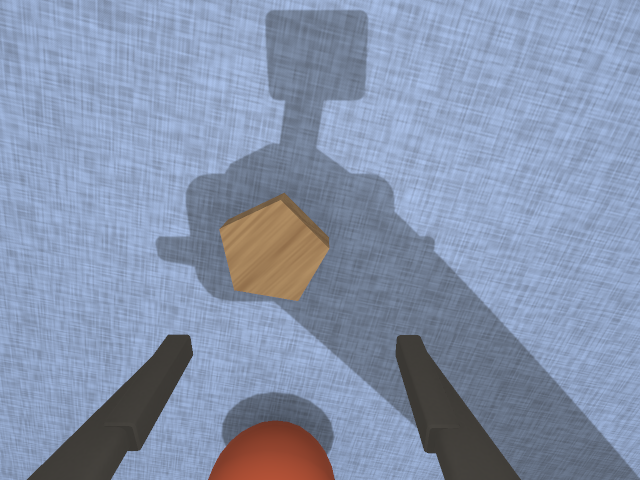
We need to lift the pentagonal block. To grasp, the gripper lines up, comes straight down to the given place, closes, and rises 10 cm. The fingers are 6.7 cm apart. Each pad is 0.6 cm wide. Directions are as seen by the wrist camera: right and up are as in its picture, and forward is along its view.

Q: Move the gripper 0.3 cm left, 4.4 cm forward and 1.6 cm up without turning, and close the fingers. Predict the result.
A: It's held firmly, and lifts cleanly.
